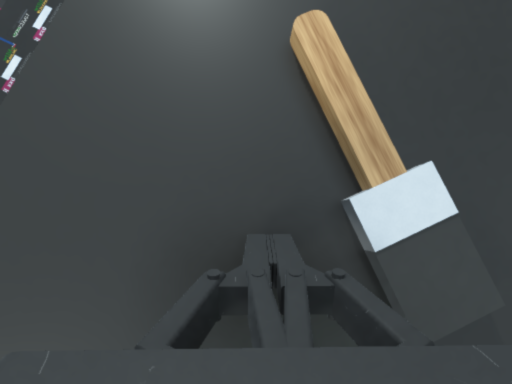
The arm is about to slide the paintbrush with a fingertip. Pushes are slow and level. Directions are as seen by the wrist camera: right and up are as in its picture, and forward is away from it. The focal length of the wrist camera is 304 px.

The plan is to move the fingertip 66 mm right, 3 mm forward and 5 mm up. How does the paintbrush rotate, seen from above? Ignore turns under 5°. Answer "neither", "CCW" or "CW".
CCW

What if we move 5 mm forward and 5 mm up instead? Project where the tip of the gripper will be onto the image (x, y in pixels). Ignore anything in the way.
[268, 232]
